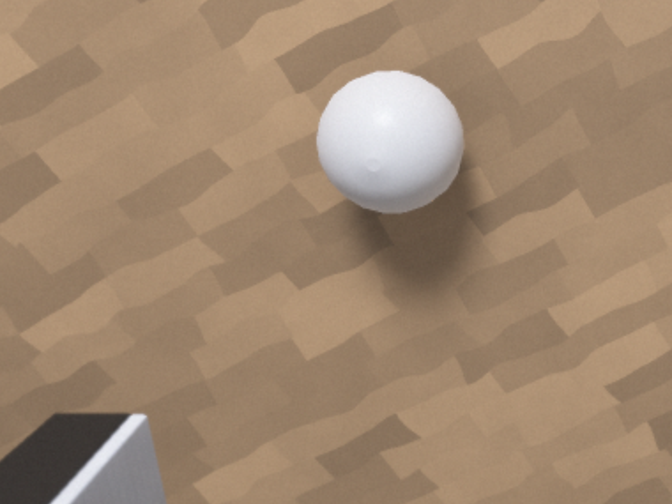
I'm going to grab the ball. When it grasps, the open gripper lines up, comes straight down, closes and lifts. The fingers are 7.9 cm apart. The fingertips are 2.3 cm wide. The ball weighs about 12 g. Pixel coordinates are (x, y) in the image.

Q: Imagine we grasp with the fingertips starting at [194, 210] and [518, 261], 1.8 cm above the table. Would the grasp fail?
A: Yes.
